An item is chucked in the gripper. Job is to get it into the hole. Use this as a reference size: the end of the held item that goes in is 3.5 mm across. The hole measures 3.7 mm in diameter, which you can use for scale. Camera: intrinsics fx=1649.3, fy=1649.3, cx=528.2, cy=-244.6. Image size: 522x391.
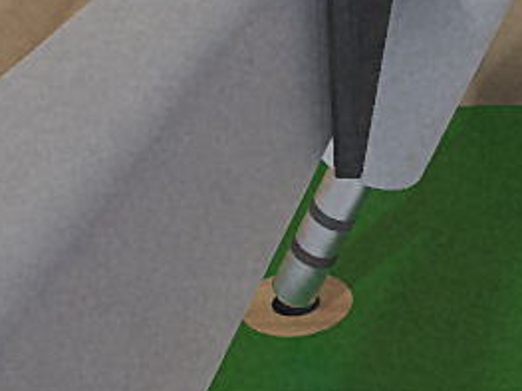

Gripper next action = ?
Swing the item's tail end 24 degrees to the left and 8 degrees away from the viewer, pivoting on its leading end. Move the item 2.9 mm away from the viewer. Then slide it straight in.
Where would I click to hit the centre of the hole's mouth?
(295, 303)
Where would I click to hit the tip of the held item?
(291, 295)
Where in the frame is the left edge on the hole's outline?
(271, 305)
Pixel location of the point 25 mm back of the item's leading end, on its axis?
(427, 23)
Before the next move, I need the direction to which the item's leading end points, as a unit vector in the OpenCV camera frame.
[-0.42, 0.86, 0.29]
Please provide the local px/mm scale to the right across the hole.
13.3
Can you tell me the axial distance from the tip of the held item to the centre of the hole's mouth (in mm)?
2.6 mm
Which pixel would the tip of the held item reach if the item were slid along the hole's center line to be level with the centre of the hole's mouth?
(292, 325)
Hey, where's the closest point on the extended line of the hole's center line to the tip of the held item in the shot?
(294, 273)
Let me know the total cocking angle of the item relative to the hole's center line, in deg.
25 degrees
